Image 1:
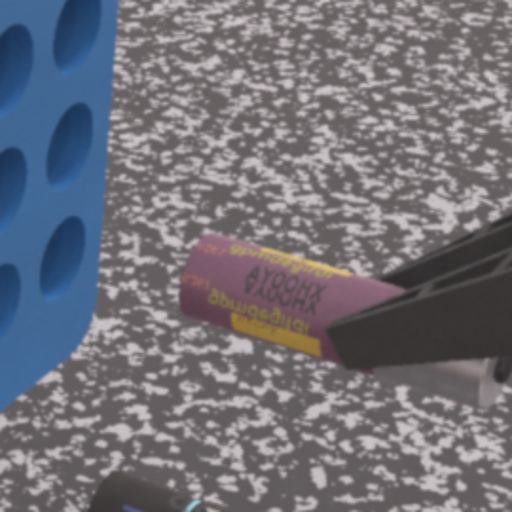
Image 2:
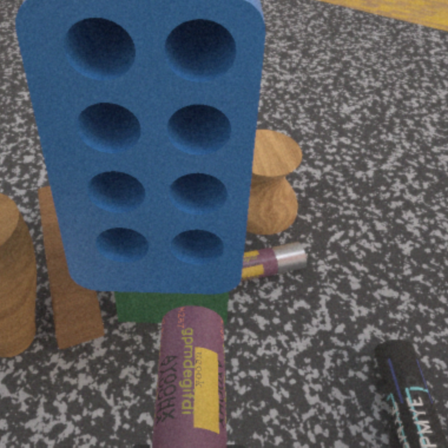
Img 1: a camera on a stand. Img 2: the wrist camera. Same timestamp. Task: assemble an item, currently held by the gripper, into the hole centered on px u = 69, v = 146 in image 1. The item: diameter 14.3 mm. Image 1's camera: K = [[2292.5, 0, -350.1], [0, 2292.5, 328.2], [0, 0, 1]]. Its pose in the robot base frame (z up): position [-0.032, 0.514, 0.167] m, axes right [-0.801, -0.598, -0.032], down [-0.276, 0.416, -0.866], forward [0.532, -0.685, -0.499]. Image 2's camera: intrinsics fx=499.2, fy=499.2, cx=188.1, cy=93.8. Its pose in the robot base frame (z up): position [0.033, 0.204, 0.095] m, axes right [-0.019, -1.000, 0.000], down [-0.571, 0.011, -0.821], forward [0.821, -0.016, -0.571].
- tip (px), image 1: [198, 274]
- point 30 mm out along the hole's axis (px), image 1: [235, 194]
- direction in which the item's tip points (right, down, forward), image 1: [-0.77, -0.29, 0.57]
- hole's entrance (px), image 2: [197, 194]
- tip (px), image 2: [192, 322]
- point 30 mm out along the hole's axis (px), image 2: [195, 301]
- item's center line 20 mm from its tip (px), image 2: [190, 417]
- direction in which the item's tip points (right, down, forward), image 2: [0.03, -0.57, 0.82]
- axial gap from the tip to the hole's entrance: 0.0254 m
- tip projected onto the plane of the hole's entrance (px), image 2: [194, 234]
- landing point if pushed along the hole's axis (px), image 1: [62, 231]
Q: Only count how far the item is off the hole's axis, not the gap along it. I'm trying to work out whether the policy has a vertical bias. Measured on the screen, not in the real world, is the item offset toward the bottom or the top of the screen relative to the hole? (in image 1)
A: Bottom
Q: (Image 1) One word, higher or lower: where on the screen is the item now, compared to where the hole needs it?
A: lower
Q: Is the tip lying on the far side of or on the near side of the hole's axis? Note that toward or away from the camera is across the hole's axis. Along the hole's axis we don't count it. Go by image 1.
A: far side
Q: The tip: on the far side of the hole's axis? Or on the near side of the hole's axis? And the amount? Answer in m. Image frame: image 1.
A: far side, 0.0071 m
